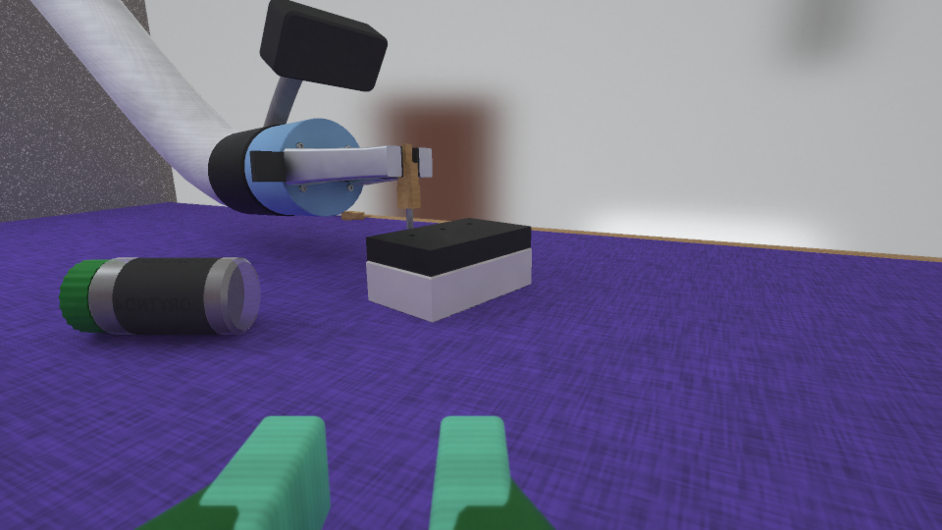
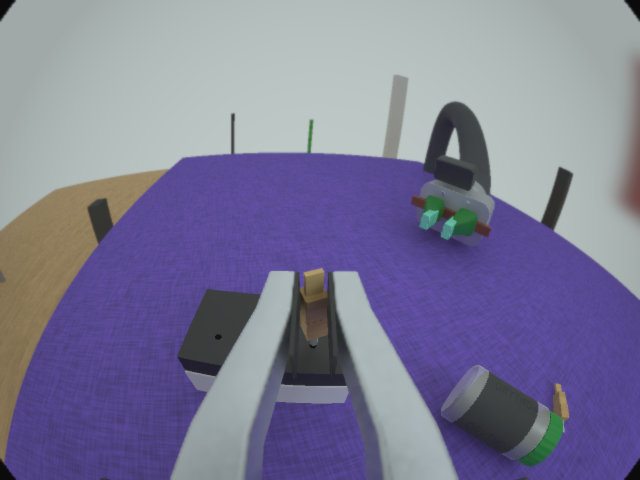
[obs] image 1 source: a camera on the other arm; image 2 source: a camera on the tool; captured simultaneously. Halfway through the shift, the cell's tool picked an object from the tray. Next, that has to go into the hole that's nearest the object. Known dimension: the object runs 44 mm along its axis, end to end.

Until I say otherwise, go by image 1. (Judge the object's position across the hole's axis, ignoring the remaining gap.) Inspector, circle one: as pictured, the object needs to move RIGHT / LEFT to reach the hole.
Right

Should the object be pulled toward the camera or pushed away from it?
pulled

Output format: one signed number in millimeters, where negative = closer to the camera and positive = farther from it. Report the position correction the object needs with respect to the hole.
-0.8

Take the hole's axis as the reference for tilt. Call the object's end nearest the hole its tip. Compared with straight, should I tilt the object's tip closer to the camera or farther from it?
Farther from the camera.
